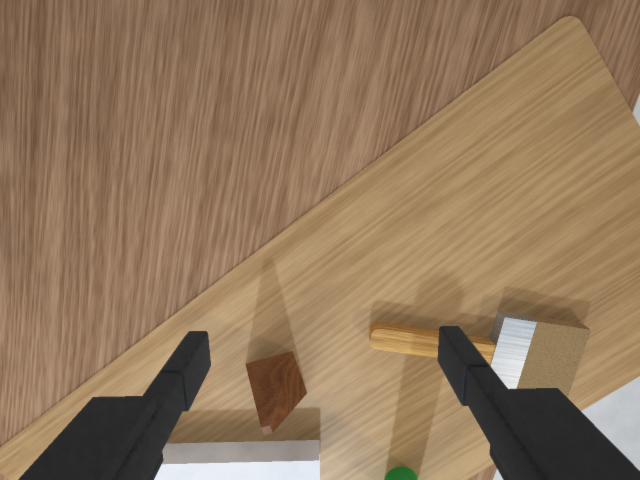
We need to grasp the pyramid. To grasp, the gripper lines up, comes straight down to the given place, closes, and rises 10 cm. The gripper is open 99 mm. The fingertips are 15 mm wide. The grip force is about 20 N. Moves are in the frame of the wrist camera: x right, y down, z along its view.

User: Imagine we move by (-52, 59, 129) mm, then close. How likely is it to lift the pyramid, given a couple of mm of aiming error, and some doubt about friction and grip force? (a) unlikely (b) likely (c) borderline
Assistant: a

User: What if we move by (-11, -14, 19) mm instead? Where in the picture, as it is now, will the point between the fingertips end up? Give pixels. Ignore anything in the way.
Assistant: (300, 306)

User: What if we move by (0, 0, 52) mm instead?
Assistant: (322, 321)

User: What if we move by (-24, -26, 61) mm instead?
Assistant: (282, 275)

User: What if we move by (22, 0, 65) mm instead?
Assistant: (359, 317)

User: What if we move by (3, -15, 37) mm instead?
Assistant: (328, 298)

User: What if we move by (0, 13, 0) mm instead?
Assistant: (323, 376)

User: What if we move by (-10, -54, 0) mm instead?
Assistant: (299, 222)
